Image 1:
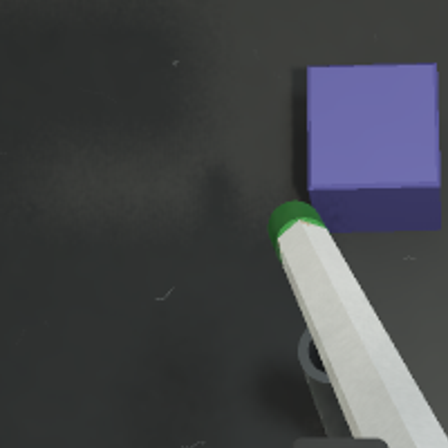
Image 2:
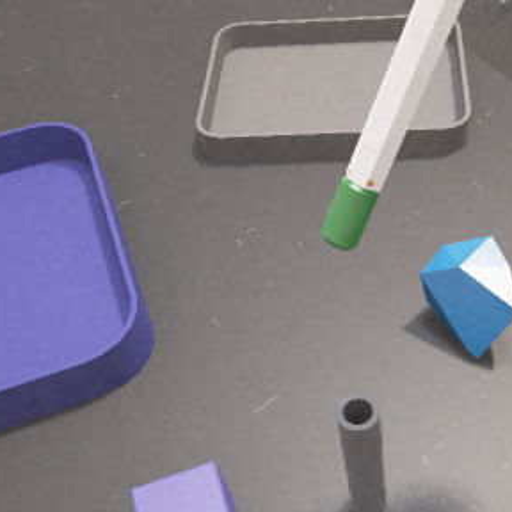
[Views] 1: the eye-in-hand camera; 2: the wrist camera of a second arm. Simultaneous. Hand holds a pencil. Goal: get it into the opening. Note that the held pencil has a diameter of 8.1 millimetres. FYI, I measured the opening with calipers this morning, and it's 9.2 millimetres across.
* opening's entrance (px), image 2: (357, 411)
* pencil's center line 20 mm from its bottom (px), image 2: (375, 151)
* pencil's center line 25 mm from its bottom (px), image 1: (314, 267)
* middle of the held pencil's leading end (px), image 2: (337, 242)
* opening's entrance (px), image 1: (331, 350)
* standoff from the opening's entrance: 67.1 mm
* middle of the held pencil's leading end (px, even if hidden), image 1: (294, 226)

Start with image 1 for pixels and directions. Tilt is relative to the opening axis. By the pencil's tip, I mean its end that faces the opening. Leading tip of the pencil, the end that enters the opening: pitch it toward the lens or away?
Toward the lens
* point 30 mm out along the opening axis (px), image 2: (350, 349)
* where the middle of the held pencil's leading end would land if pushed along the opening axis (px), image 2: (357, 412)
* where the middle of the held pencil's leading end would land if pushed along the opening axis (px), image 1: (329, 350)
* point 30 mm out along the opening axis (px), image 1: (318, 303)
